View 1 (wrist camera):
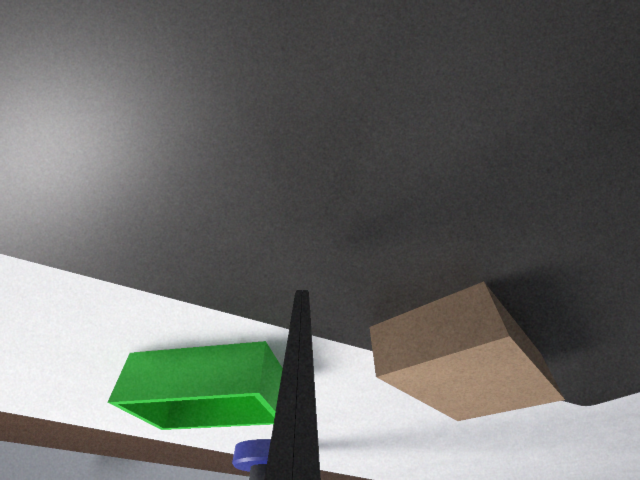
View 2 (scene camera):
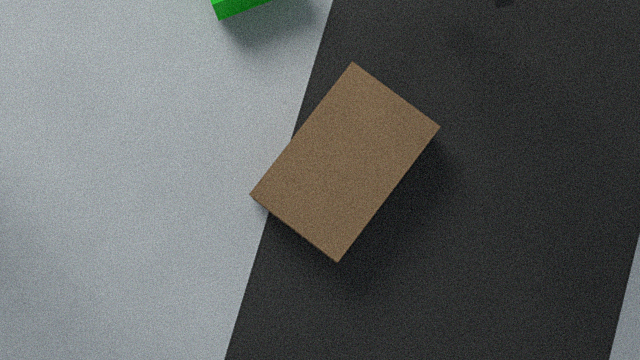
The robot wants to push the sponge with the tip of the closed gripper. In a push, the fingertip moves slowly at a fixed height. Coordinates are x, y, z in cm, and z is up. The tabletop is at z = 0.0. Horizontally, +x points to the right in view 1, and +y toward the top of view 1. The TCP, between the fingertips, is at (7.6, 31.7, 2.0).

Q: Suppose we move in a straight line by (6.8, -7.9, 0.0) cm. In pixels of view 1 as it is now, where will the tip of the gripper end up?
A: (423, 372)

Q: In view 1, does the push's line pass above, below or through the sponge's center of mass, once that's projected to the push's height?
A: Below it

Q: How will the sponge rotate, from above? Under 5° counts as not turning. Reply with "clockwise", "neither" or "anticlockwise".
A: anticlockwise
